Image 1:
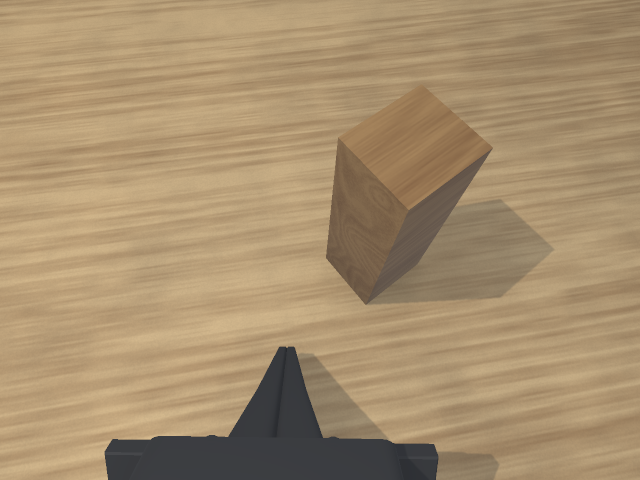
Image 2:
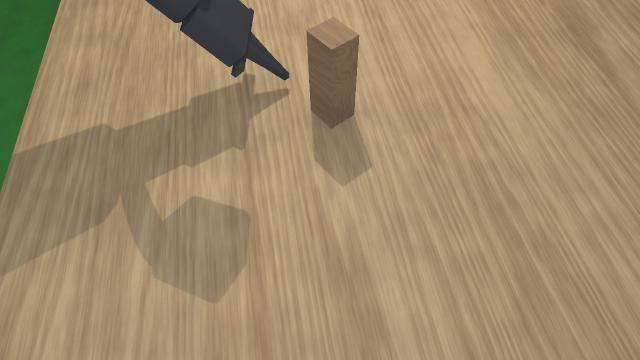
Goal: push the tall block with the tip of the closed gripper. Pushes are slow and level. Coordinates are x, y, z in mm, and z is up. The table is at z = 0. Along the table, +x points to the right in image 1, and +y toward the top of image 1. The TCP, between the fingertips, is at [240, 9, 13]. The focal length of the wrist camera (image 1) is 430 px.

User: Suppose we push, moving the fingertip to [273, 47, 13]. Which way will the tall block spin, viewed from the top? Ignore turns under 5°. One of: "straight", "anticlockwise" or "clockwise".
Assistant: straight
